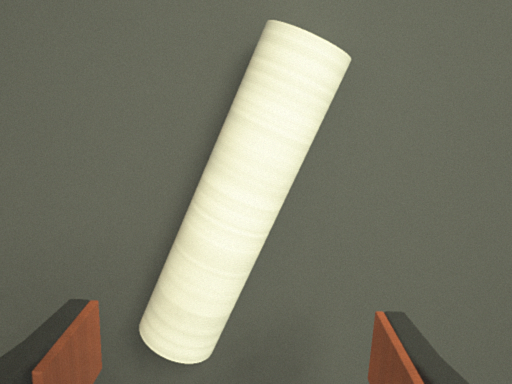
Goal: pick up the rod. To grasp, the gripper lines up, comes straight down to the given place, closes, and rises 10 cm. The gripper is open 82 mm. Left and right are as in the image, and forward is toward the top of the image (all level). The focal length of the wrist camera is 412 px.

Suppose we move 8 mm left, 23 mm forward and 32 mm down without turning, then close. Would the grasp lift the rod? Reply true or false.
false
